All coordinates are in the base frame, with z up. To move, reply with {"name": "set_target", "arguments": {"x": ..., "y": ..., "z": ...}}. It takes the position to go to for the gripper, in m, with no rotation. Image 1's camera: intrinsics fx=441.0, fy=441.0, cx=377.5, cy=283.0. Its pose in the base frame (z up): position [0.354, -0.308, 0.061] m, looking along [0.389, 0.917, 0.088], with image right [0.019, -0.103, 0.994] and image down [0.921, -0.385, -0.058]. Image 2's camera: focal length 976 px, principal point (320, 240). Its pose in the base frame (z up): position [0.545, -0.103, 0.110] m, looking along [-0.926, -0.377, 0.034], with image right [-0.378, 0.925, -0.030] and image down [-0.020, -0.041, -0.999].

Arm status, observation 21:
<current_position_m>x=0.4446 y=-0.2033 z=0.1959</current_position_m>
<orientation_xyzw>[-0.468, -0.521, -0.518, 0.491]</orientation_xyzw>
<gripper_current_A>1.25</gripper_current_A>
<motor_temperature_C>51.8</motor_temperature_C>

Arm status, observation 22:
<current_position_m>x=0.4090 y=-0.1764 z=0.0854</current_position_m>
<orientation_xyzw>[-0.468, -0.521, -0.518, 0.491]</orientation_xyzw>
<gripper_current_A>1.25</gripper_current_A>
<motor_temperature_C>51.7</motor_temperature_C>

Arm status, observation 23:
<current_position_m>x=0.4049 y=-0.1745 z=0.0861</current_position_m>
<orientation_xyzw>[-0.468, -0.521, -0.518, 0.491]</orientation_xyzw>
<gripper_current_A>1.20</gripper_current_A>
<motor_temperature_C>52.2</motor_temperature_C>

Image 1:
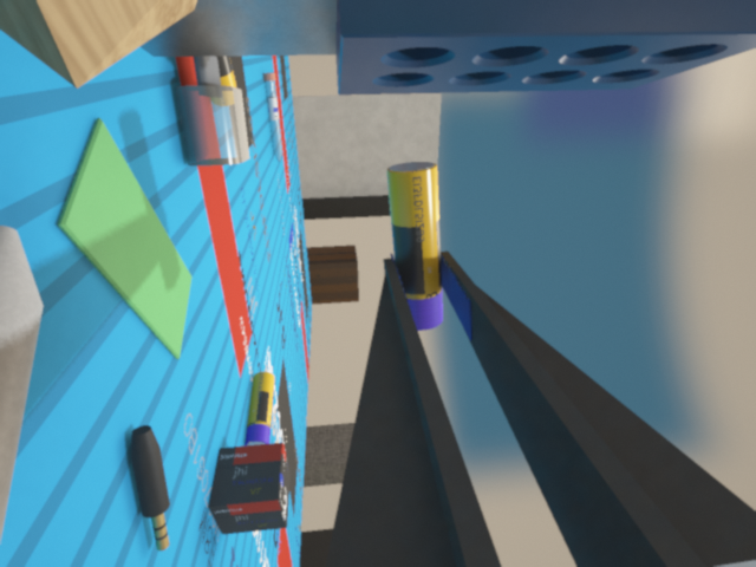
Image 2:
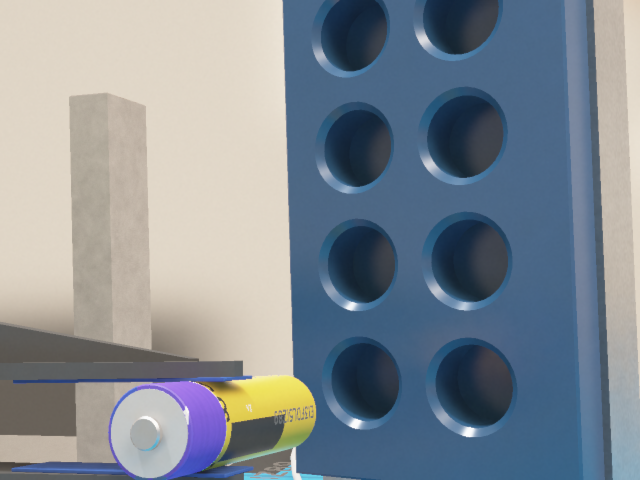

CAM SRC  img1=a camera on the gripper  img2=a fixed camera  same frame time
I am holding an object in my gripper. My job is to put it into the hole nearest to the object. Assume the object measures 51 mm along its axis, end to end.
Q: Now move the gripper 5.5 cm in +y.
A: {"name": "set_target", "arguments": {"x": 0.4049, "y": -0.1195, "z": 0.0861}}

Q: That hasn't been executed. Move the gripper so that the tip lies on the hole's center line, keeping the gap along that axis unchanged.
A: {"name": "set_target", "arguments": {"x": 0.4051, "y": -0.1732, "z": 0.0886}}
